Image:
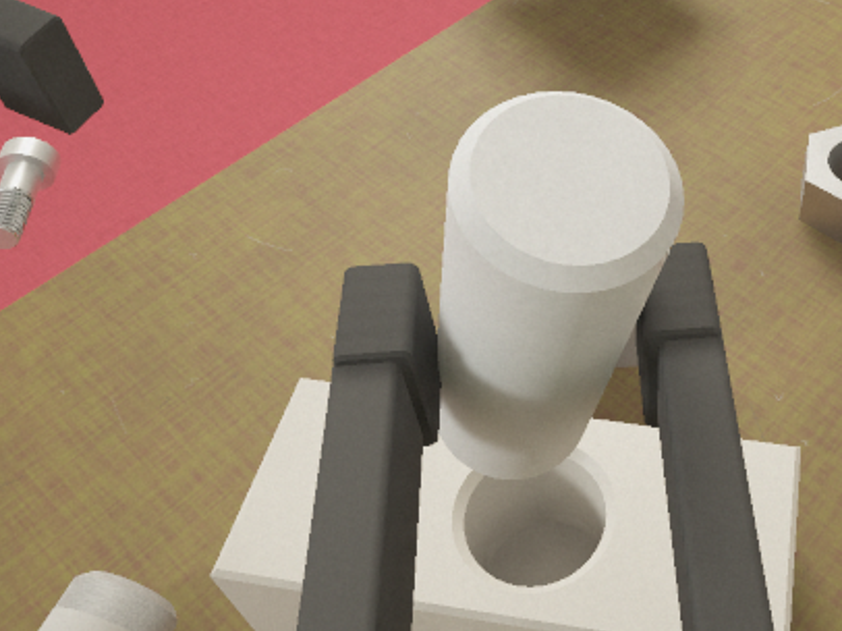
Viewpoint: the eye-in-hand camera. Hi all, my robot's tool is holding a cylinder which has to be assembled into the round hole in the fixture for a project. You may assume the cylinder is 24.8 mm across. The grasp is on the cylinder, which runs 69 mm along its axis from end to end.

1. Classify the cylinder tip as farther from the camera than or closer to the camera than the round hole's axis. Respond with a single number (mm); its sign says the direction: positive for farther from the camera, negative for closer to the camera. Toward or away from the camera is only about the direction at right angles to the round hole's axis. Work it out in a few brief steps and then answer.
Tip at (511, 407), round hole at (534, 512)
Gap along the axis ≈ 39.7 mm
Pushed straight in, it lands at (532, 516)
Its miss has a component of 3.5 px closer to the camera
Scale that way ≈ 4.86 px/mm
Offset = 3.5 / 4.86 = 0.7 mm
Final answer: -0.7

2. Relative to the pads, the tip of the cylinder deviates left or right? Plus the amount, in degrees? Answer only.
Left, 11°

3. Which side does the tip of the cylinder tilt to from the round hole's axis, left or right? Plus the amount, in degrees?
Left, 9°

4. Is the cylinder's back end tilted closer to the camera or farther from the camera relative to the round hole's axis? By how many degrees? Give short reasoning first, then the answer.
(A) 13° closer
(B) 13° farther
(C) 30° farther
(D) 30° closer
Tip at (511, 407)
50 mm back along its center line: (549, 260)
If it were straight, that would be at (470, 193)
The difference has a component of 70.0 px closer to the camera
At about 6.16 px/mm, that's 70.0 / 6.16 = 11.4 mm
Its back end leans asin(11.4 / 50) = 13° that way, so its tip points farther from the camera
Final answer: A
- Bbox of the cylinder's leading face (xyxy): [446, 347, 574, 470]
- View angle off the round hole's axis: 26°
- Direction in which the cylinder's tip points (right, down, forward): [-0.20, 0.50, 0.84]
